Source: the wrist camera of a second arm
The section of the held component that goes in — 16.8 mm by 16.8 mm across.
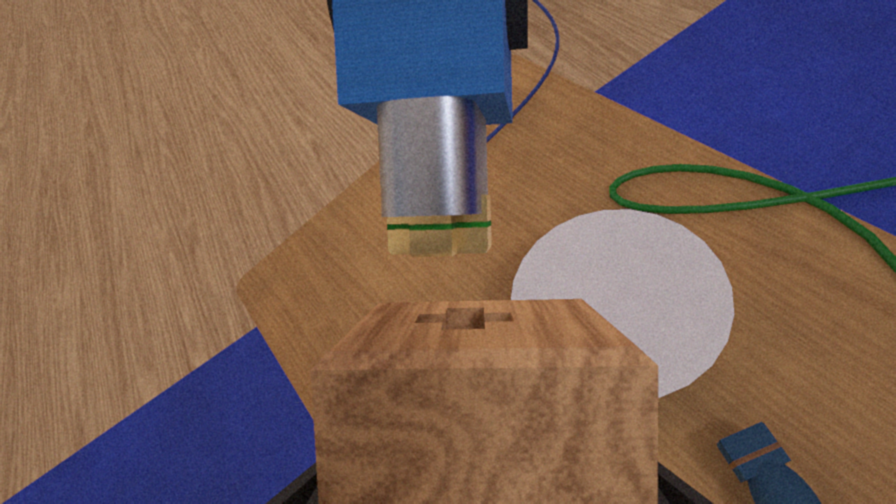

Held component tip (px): (441, 252)
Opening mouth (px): (464, 317)
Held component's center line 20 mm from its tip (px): (437, 134)
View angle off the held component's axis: 85 deg
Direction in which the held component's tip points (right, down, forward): [0.03, 0.99, 0.10]
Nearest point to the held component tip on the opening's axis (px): (462, 250)
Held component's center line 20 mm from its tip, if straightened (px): (437, 134)
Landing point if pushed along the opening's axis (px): (443, 321)
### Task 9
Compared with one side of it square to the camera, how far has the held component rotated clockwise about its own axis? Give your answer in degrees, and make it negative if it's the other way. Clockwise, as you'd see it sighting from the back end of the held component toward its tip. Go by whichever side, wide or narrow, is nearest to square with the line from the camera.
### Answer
+11
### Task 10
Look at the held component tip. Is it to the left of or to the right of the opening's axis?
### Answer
Left
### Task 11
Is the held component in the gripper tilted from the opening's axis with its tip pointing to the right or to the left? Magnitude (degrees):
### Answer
0 deg
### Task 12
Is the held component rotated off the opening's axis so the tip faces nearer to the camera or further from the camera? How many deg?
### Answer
0 deg
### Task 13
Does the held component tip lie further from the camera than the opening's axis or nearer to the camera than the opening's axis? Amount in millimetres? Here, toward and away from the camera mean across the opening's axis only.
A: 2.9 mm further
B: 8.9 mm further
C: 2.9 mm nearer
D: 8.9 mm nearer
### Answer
C
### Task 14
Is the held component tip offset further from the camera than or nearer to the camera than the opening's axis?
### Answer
Nearer
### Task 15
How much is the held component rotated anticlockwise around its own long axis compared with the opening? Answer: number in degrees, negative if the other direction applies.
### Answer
-7
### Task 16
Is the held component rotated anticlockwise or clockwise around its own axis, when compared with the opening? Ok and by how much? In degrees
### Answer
7 deg clockwise
